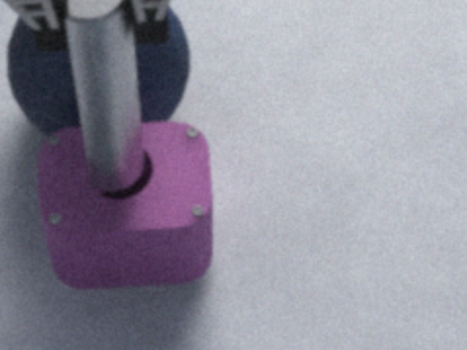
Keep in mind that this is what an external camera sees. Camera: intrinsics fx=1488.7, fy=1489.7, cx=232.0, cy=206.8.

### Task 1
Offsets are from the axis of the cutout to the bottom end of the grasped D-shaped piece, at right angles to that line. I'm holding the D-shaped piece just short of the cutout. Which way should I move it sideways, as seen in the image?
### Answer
Right.
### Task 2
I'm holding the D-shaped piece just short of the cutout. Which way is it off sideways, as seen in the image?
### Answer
Left.
